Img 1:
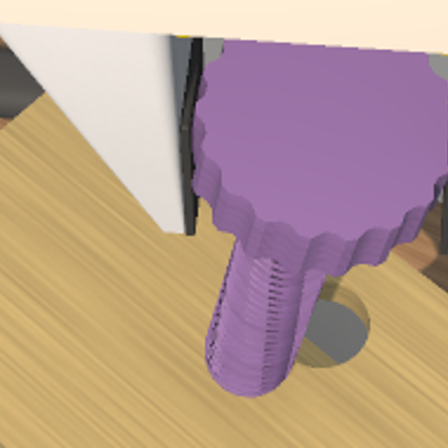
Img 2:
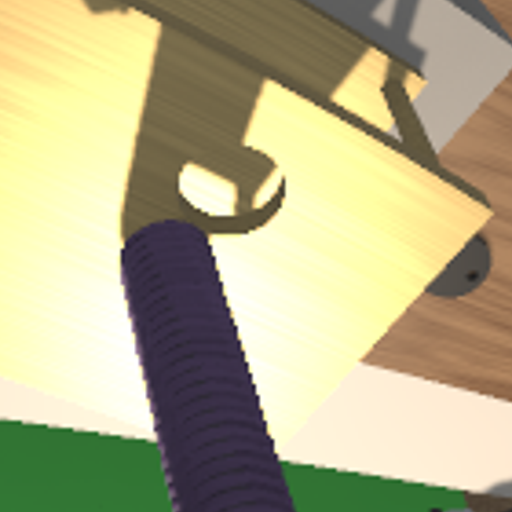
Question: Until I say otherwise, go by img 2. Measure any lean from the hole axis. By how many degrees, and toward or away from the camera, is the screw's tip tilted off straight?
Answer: 6 degrees, toward the camera.
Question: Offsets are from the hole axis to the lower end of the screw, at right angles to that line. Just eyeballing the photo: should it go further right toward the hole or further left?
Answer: It should go further right.
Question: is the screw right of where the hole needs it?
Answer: no
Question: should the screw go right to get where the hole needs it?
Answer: yes
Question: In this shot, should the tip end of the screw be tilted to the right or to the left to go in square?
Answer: It should be tilted to the right.
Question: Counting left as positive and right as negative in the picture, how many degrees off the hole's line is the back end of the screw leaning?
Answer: -9°
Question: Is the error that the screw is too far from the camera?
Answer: Yes
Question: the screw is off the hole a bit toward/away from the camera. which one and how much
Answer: away, 9.9 mm
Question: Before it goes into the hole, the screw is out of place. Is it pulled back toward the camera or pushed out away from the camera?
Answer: Pushed out
